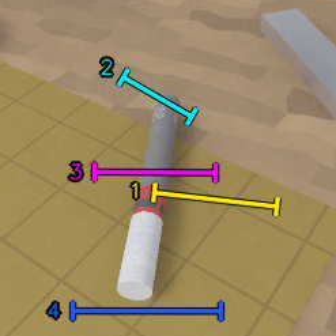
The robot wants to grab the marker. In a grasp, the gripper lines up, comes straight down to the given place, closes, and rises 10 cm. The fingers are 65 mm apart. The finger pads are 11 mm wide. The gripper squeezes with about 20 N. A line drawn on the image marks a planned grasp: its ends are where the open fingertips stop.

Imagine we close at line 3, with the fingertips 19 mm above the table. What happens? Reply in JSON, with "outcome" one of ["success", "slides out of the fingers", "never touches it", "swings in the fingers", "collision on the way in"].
{"outcome": "never touches it"}
